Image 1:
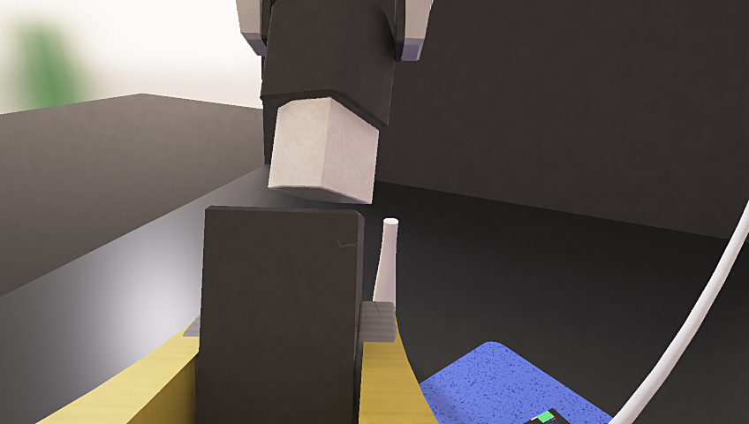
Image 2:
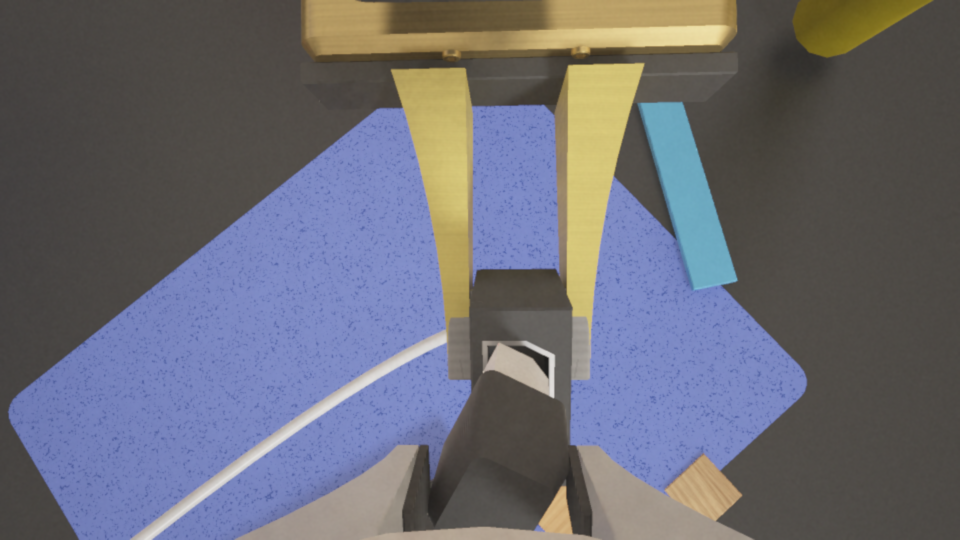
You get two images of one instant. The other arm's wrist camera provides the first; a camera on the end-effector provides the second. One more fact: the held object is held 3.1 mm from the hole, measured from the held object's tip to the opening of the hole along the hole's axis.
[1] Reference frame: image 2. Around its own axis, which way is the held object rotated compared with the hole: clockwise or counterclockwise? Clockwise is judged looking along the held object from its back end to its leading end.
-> clockwise
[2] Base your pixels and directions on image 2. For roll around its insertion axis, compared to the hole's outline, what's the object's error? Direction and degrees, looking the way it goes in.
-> Clockwise 26.7°
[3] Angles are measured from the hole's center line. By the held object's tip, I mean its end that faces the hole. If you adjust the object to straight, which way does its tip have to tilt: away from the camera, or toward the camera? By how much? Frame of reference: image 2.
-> Away from the camera, 4.0 degrees
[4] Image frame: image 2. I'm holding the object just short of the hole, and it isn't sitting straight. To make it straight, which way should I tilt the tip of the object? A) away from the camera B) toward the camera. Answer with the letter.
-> A
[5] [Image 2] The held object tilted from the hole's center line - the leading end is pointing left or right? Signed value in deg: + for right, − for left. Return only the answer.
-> +4.1
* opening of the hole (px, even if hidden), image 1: [304, 211]
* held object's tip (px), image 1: [318, 195]
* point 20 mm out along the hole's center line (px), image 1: [308, 110]
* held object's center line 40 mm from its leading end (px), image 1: [340, 4]
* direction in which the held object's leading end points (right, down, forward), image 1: [-0.10, 0.99, -0.11]
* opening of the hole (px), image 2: [518, 385]
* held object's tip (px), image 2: [507, 389]
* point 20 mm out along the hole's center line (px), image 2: [521, 427]
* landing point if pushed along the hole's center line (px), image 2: [507, 384]
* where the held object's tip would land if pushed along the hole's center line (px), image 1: [317, 211]
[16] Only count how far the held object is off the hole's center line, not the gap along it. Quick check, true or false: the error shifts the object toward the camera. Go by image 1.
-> True
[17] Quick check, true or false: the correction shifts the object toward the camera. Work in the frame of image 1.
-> False
